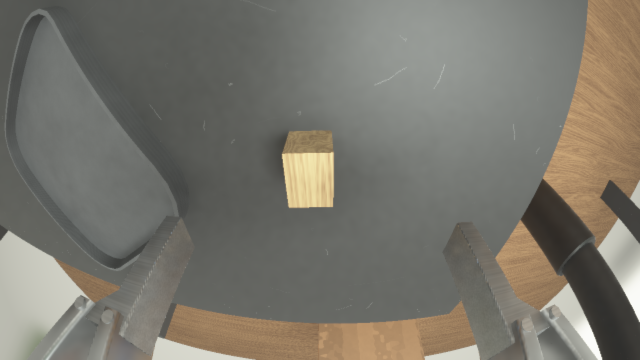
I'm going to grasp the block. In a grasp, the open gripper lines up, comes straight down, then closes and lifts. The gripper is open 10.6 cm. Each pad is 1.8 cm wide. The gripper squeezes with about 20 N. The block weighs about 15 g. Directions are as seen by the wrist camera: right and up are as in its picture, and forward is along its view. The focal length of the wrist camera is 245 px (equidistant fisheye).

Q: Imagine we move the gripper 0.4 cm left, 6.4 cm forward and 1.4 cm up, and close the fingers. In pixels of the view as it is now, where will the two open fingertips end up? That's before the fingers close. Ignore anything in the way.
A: [231, 191] and [394, 195]

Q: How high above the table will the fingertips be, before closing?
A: 1.3 cm

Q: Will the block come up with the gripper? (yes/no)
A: yes

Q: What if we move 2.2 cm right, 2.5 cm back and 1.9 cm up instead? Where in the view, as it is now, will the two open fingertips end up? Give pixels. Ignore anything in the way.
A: [205, 188] and [532, 192]

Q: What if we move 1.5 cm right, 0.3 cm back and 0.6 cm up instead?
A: [217, 223] and [483, 224]

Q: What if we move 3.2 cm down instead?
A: [197, 302] and [440, 306]

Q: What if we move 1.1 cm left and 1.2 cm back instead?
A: [151, 237] and [440, 248]

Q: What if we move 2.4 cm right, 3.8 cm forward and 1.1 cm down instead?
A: [264, 241] and [451, 240]

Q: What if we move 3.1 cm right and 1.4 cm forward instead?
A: [268, 230] and [485, 227]

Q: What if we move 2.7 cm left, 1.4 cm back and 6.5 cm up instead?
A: [128, 76] and [395, 59]
